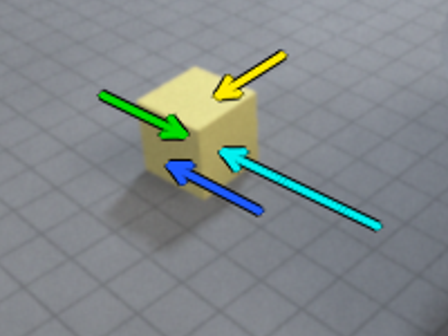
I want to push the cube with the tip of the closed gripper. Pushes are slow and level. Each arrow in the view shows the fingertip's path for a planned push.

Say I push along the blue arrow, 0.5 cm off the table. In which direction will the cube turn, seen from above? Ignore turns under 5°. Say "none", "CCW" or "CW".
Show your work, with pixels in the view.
The push goes from (259, 211) to (170, 165).
In the view, it goes mostly left.
The center of mass is at (199, 131). Projected to the push's height, it's at (201, 150).
The push's line passes below the center of mass.
Pushing left, below the center of mass, turns it clockwise.
Answer: CW
